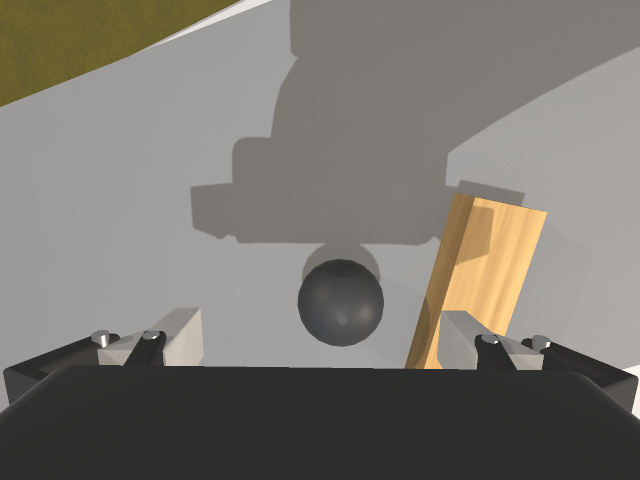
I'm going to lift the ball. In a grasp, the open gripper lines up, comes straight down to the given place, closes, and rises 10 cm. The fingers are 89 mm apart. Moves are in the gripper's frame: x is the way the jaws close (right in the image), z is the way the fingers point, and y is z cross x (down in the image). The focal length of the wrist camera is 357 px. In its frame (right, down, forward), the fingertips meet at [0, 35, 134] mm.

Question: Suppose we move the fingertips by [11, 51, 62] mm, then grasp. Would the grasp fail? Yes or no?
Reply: Yes

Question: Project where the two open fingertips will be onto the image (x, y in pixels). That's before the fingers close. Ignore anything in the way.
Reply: [261, 364] and [415, 366]

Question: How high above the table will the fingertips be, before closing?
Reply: 34 mm
